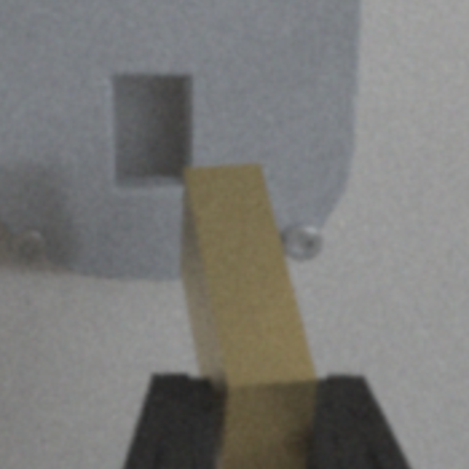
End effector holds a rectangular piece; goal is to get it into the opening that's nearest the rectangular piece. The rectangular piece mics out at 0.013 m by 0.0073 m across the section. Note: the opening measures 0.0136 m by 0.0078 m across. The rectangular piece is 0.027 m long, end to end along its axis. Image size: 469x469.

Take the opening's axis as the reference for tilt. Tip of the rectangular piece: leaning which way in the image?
Left

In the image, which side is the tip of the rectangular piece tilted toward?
Left

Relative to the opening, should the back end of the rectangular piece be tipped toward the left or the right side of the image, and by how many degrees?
Toward the left side, 7 degrees

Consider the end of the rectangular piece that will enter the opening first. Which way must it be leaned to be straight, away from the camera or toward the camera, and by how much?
Away from the camera, 11°

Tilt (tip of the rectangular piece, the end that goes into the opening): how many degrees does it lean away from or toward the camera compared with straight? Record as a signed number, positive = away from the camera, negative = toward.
-11°

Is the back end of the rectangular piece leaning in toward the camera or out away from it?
away

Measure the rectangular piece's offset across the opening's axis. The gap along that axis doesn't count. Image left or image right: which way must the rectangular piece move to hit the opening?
Image left

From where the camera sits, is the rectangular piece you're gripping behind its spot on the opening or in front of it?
In front

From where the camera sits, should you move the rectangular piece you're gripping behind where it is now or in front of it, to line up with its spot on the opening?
Behind
